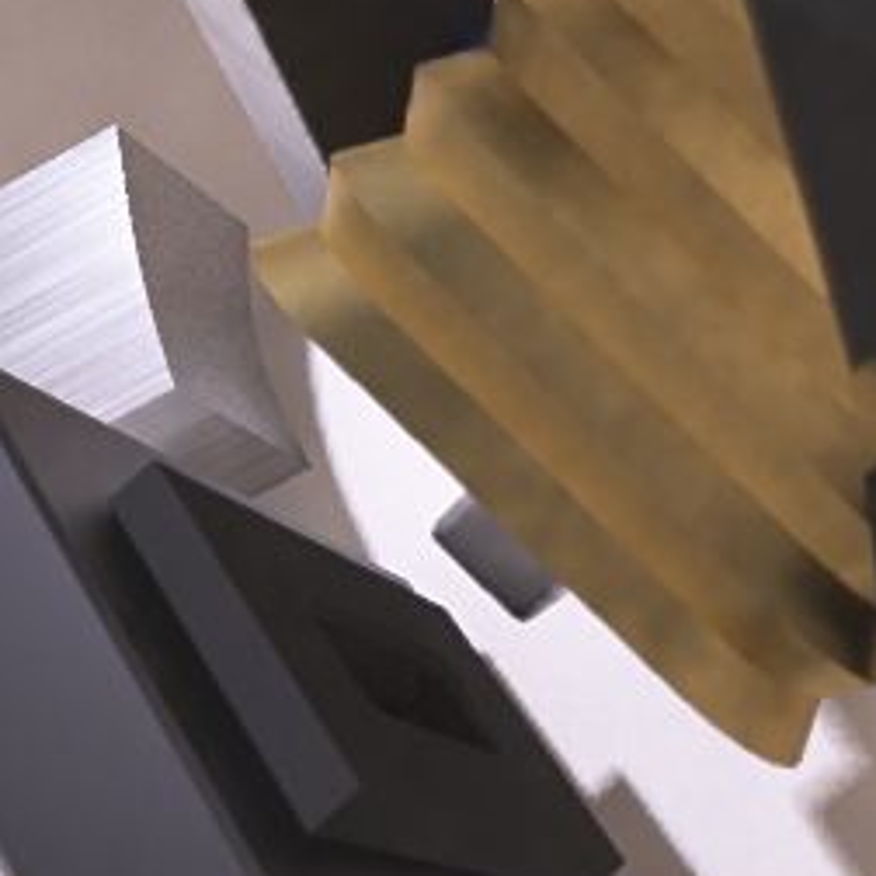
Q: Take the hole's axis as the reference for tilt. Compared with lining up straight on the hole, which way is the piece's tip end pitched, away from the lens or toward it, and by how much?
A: Away from the lens, 5°

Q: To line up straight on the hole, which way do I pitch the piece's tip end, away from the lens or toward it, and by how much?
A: Toward the lens, 5°

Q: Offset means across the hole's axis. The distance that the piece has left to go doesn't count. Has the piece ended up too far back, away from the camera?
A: Yes

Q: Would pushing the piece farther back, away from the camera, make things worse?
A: Yes

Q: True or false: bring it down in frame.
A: True

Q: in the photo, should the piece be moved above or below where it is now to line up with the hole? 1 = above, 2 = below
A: 2

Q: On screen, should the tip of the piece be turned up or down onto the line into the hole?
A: up

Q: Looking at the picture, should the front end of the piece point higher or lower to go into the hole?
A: higher

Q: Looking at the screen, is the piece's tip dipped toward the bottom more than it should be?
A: Yes
